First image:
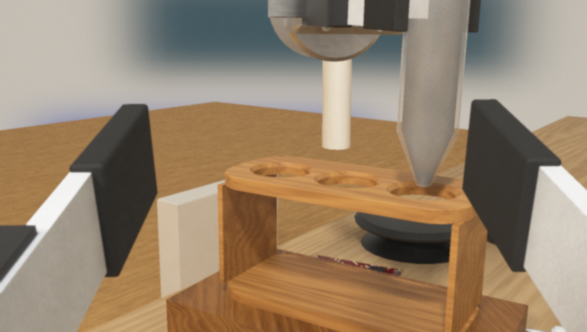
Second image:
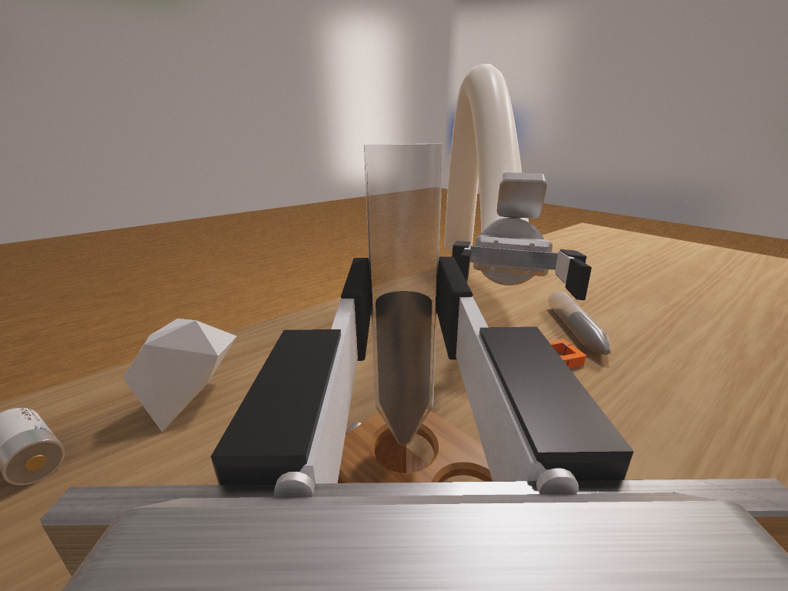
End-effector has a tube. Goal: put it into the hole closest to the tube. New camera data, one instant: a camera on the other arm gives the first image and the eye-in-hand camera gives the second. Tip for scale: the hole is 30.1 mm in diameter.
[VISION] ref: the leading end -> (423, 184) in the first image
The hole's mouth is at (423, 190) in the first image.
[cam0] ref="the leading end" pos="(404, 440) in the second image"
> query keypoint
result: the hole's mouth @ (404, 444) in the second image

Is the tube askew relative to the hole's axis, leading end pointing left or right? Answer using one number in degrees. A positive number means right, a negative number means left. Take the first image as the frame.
-1

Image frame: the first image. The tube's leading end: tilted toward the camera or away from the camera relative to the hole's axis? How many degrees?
Away, 1 degree
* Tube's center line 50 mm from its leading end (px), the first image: (431, 76)
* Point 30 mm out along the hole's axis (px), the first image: (426, 126)
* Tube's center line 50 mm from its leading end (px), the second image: (403, 353)
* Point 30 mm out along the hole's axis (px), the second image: (404, 396)
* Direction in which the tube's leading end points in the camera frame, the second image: [0.01, 0.92, 0.39]
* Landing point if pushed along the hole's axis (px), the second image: (404, 444)
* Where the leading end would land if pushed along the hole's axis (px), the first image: (423, 190)
